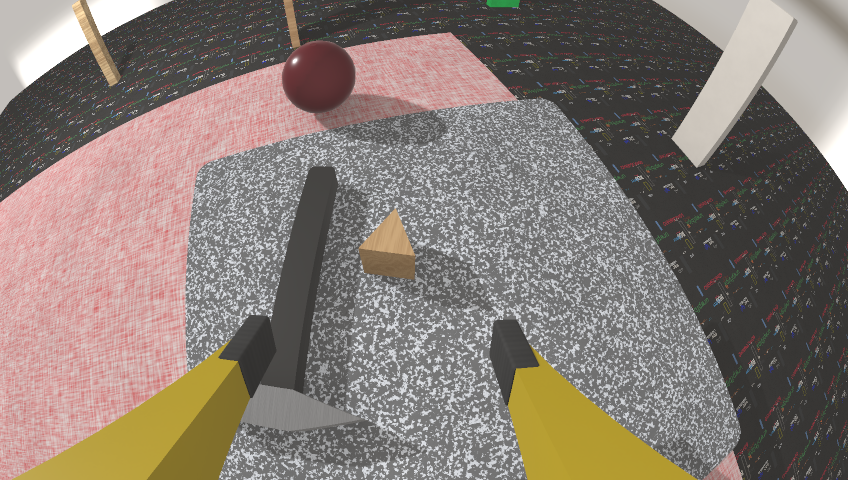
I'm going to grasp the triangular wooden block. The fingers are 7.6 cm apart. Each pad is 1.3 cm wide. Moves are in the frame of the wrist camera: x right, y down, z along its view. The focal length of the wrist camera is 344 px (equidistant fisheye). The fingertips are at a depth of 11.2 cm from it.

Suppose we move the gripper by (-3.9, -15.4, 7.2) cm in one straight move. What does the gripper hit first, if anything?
Nothing

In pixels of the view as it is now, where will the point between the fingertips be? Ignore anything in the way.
(335, 43)

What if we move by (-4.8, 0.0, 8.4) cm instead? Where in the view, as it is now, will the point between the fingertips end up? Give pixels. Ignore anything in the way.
(317, 296)

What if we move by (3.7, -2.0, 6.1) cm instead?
(468, 266)

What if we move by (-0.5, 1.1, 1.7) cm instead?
(372, 354)

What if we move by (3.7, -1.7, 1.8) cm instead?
(481, 283)

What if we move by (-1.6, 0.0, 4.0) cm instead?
(355, 313)

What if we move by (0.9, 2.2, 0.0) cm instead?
(408, 397)

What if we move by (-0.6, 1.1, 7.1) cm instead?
(385, 322)

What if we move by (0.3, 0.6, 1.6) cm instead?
(392, 342)
